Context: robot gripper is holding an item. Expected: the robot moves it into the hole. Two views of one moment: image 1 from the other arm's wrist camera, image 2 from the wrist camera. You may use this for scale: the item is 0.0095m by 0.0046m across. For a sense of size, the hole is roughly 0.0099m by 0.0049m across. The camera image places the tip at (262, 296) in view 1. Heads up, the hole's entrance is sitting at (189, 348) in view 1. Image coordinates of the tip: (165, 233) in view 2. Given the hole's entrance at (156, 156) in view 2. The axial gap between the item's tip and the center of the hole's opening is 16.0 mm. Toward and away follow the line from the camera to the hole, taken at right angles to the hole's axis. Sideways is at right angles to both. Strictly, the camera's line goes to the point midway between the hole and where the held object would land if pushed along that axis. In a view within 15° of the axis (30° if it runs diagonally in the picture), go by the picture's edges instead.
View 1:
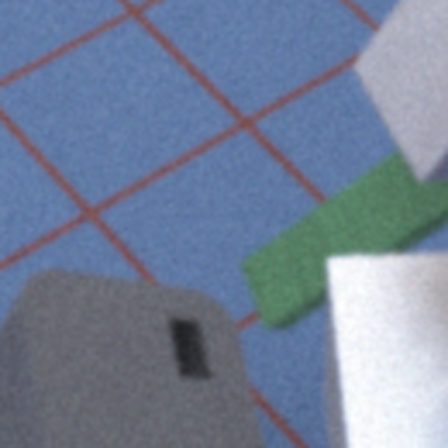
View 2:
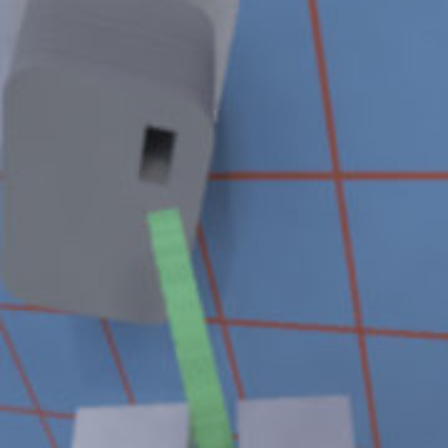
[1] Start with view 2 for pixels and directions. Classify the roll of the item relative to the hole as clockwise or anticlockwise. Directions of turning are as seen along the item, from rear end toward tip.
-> Anticlockwise
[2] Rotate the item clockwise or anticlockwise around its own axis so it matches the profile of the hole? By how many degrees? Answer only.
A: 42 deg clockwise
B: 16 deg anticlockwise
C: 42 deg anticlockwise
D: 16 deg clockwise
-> D
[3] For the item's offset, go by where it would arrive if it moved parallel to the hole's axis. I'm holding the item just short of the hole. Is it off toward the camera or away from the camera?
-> It's off away from the camera.
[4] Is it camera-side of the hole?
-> No.
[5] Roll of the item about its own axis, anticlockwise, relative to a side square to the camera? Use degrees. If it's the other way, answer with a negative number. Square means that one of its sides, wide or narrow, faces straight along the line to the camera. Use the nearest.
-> -2
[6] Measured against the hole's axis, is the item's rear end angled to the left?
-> No
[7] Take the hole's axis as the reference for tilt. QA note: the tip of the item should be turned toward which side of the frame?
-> Right
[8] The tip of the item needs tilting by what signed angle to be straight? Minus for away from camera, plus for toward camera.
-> -7°
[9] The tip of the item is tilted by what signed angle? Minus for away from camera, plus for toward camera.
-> +7°
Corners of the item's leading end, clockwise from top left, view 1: (238, 263), (262, 264), (286, 329), (263, 330)
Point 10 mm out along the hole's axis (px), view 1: (222, 306)
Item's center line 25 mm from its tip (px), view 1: (402, 201)
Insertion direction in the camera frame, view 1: [-0.46, 0.50, 0.74]
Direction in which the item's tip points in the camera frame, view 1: [-0.65, 0.37, 0.66]
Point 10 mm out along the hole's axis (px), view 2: (154, 193)
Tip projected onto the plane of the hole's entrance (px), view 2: (169, 172)
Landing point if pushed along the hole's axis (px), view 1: (208, 365)
